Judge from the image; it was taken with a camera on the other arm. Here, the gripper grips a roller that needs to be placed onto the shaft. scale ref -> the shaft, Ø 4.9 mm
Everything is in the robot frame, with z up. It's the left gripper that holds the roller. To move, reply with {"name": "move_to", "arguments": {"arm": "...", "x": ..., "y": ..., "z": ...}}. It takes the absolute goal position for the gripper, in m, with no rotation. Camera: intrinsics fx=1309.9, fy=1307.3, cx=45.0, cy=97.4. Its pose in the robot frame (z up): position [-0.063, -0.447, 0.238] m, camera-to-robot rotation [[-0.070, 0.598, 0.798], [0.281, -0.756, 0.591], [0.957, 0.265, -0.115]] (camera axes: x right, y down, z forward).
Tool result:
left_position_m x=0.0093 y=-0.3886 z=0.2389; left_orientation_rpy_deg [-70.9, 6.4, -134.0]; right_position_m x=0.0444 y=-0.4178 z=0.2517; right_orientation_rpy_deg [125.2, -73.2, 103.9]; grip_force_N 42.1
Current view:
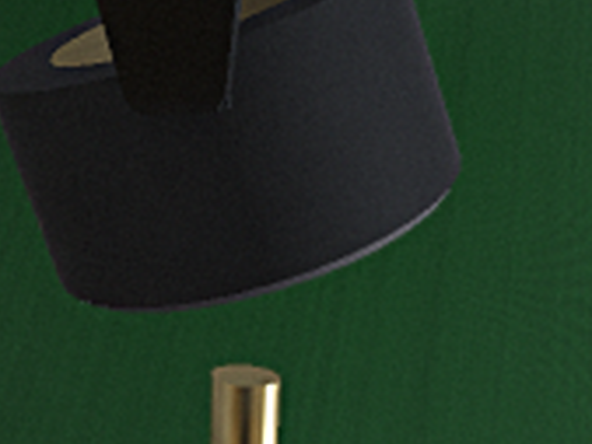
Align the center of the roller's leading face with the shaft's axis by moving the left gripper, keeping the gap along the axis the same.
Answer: {"name": "move_to", "arguments": {"arm": "left", "x": 0.0083, "y": -0.3897, "z": 0.2386}}

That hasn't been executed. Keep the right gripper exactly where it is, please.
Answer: {"name": "move_to", "arguments": {"arm": "right", "x": 0.0444, "y": -0.4178, "z": 0.2517}}
